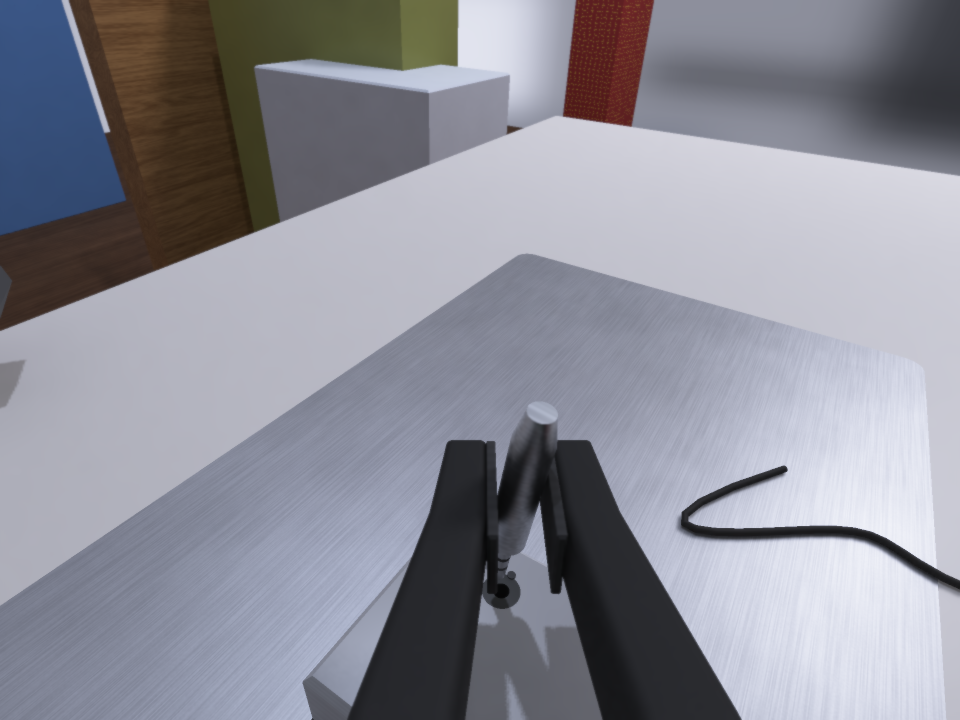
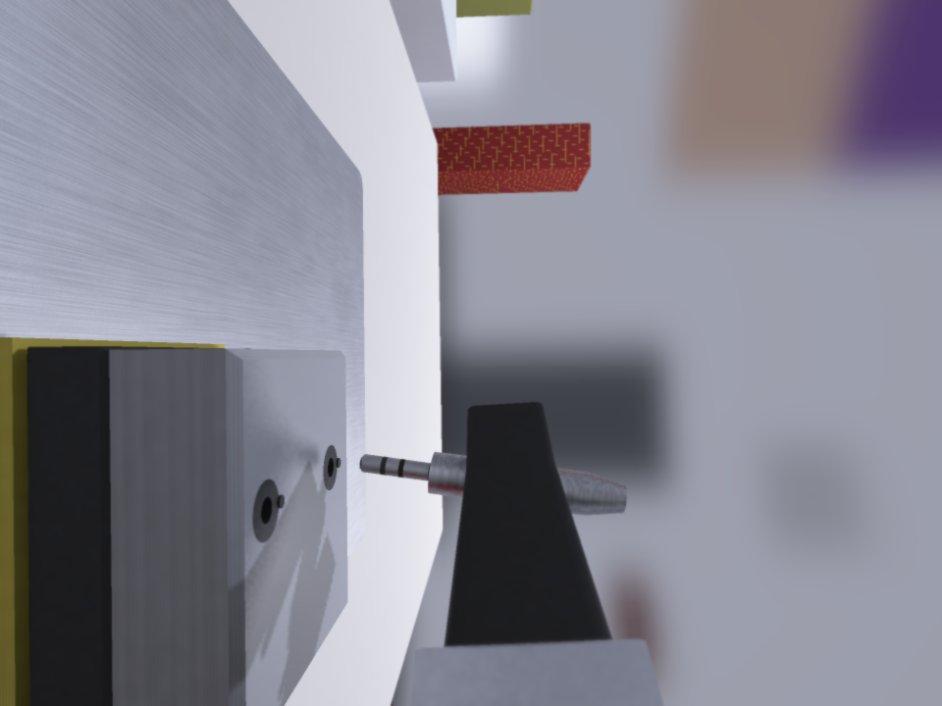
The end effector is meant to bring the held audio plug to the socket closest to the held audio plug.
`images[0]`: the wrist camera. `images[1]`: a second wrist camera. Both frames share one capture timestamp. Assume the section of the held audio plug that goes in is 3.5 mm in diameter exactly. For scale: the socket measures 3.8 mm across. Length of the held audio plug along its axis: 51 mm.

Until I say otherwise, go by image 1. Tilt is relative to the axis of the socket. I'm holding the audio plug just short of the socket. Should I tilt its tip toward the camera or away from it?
Toward the camera.
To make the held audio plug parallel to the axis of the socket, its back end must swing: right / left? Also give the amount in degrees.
6 degrees left
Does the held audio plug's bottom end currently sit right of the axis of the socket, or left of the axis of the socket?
Left
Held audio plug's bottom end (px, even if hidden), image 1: (497, 573)
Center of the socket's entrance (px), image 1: (501, 590)
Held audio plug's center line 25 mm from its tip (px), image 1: (516, 505)
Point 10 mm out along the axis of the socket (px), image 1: (503, 563)
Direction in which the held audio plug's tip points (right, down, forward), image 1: [-0.13, 0.76, 0.64]
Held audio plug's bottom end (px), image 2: (361, 462)
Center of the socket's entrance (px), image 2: (330, 467)
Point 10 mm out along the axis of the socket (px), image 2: (380, 467)
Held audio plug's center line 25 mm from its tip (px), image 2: (488, 480)
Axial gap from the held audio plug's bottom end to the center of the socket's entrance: 6.3 mm
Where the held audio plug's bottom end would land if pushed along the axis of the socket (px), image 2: (329, 462)
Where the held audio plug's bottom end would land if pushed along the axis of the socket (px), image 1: (495, 590)
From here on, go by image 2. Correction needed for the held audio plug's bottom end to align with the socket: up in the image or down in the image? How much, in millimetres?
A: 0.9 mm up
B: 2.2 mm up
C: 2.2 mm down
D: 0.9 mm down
D
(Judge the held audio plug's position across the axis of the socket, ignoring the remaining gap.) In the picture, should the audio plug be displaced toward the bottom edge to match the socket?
Yes
